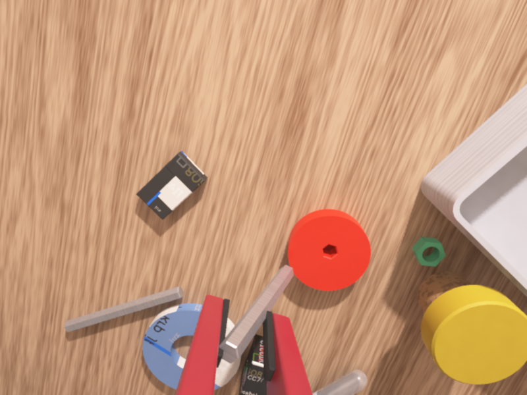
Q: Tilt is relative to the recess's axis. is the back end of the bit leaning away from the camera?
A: no
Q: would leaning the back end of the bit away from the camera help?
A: yes
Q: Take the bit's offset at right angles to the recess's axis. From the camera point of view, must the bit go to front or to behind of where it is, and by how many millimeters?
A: To front, 3 mm
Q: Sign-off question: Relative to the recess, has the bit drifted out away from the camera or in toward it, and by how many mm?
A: Out away from the camera, 3 mm
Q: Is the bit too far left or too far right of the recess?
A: left
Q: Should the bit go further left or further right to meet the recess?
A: right
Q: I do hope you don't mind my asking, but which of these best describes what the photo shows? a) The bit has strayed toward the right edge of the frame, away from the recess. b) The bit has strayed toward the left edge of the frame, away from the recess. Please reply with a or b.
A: b
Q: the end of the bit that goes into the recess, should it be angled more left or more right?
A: left
